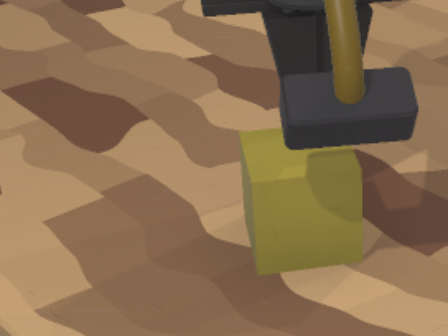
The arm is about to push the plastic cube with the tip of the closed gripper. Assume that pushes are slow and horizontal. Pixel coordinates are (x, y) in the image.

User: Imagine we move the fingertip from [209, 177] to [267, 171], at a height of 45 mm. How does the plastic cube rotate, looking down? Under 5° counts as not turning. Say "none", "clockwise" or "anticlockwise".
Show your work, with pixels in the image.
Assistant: In the image, it goes mostly right.
The center of mass is at [300, 196]. Projected to the push's height, it's at [298, 167].
The push's line passes through the center of mass.
Pushing right, through the center of mass, slides it with almost no turn.
Answer: none
